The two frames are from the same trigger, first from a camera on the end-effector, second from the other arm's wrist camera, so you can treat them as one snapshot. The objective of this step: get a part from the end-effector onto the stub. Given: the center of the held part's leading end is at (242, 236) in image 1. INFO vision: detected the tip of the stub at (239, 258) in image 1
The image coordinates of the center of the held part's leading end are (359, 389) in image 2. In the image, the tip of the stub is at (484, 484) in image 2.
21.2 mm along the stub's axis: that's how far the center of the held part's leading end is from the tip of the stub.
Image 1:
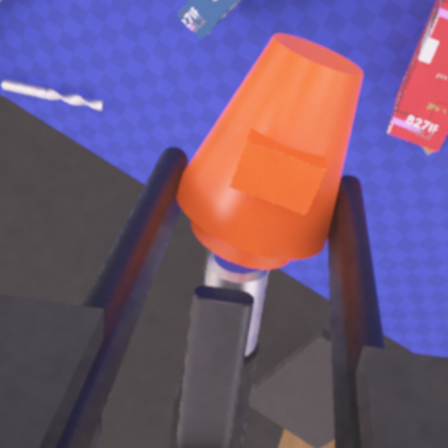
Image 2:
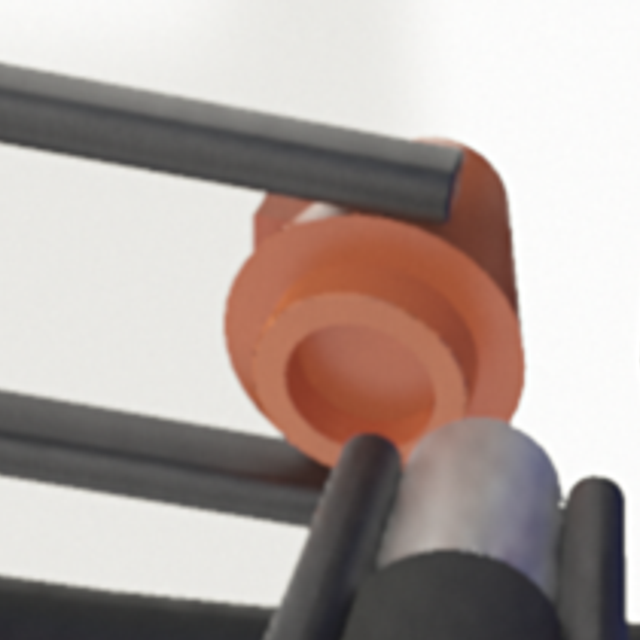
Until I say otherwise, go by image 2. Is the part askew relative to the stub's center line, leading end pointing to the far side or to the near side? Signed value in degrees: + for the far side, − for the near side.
13
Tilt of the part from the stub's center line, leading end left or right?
Left
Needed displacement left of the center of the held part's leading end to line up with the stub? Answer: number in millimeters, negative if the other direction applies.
-19
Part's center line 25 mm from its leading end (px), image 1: (273, 161)
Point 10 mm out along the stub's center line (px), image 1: (243, 233)
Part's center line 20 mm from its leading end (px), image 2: (392, 314)
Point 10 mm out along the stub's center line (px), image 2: (490, 450)
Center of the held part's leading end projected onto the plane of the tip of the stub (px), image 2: (332, 455)
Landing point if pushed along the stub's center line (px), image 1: (233, 295)
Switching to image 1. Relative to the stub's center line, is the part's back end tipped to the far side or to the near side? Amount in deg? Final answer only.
4° to the far side
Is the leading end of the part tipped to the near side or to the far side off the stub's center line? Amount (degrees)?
4° to the near side
